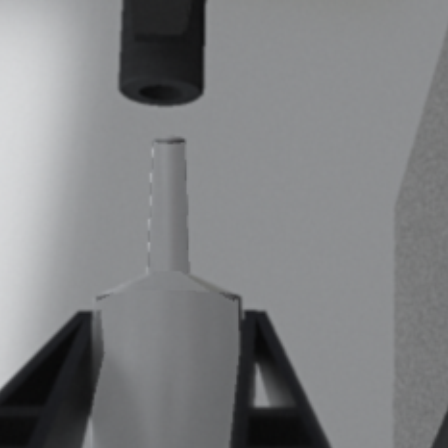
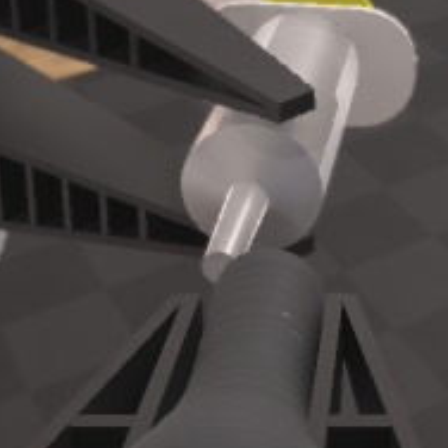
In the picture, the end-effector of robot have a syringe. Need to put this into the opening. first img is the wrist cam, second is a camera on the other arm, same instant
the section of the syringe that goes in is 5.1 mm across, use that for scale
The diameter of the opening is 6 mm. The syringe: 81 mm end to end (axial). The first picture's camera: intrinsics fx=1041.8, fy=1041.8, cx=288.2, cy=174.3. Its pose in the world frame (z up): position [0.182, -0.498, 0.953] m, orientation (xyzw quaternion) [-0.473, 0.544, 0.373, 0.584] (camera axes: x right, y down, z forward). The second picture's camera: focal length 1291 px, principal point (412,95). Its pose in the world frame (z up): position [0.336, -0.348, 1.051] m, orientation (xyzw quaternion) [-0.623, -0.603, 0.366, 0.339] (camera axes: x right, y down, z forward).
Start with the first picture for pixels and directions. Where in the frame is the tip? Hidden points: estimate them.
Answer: (169,139)
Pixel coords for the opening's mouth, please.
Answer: (161,93)
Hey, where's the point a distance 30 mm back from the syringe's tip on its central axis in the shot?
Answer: (167,383)
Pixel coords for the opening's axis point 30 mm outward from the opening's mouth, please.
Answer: (153,317)
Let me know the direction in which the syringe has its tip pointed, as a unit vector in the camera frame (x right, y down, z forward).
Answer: [-0.02, -0.98, 0.22]
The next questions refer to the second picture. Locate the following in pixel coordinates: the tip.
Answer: (219,267)
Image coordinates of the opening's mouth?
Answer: (270,294)
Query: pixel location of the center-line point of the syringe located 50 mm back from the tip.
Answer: (288,100)
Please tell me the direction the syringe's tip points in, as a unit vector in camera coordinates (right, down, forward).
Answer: [-0.06, 0.37, -0.93]
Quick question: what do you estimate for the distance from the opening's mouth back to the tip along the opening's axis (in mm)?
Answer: 9 mm
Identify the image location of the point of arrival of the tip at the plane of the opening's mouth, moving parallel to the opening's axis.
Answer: (208,309)
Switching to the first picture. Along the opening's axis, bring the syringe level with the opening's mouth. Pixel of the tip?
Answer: (171,75)
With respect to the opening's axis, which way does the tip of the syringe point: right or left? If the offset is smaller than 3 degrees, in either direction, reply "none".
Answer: none
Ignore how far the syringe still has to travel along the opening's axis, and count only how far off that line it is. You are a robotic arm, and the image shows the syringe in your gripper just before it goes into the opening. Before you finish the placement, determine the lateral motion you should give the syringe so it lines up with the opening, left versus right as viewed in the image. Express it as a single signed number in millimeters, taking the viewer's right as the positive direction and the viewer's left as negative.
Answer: -1 mm
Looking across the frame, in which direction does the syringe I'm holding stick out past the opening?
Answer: To the right.
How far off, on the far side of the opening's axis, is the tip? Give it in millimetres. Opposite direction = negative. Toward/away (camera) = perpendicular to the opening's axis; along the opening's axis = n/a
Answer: -7
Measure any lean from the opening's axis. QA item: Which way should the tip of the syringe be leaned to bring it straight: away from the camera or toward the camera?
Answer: The tip should be leaned 3° away from the camera.
